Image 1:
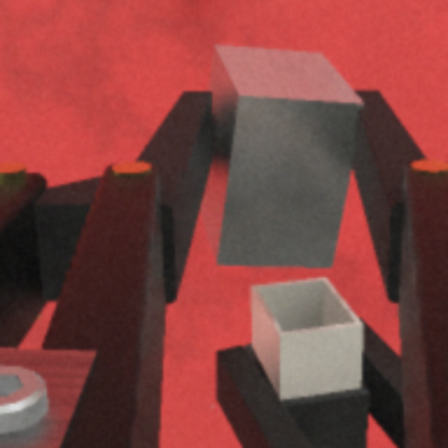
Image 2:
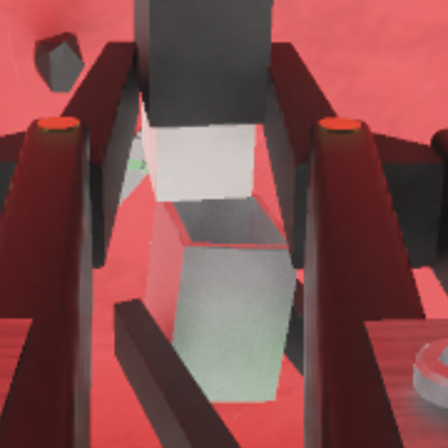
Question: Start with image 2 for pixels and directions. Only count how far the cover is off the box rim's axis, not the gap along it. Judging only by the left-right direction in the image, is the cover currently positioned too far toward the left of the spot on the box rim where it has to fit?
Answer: No

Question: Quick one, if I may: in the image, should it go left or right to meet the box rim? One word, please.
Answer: left

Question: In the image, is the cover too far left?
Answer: No

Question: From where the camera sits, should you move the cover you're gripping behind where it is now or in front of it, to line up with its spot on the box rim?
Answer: In front

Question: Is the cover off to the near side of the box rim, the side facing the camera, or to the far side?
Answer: far

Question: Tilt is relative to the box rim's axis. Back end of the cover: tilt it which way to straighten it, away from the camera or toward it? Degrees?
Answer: Away from the camera, 10°

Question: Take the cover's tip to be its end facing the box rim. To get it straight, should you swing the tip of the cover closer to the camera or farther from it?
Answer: closer

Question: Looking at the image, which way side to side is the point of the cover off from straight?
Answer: Right

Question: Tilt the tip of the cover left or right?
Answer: Left
